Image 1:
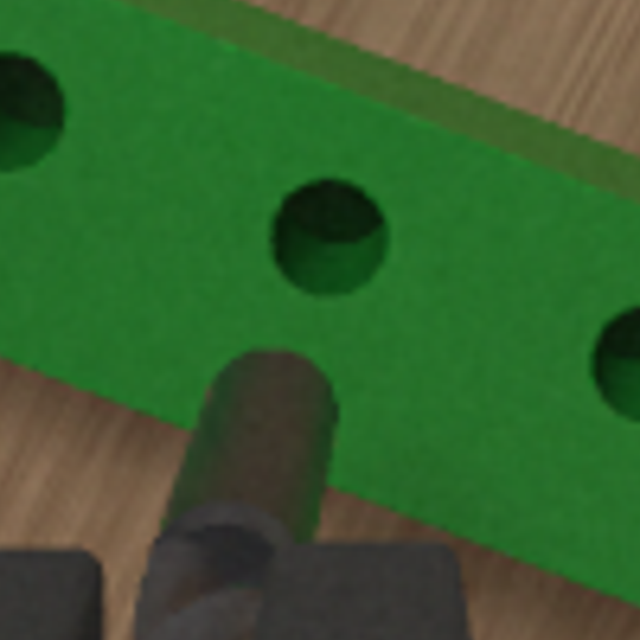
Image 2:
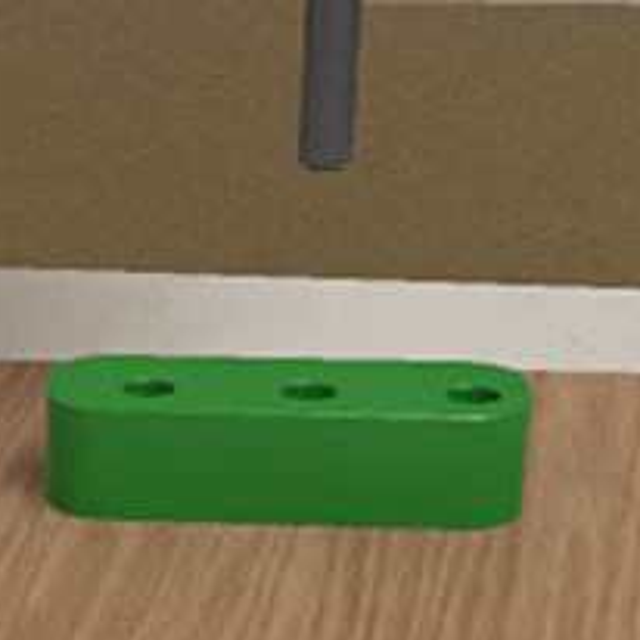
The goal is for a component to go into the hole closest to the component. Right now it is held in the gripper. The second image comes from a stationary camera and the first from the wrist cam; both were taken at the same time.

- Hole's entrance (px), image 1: (328, 240)
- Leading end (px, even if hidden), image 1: (271, 412)
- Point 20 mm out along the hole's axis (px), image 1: (312, 301)
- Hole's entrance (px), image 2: (308, 390)
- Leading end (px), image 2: (324, 165)
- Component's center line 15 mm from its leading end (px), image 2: (329, 80)
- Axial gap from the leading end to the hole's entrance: 40 mm
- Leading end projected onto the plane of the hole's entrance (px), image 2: (312, 385)
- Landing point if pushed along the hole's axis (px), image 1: (309, 269)
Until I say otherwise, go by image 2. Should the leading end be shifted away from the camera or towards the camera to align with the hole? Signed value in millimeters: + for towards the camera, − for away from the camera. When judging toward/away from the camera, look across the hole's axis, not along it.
3
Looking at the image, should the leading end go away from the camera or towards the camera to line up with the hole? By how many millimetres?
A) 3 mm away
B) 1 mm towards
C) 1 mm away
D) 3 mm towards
D
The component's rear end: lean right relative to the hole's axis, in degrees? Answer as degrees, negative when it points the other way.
0
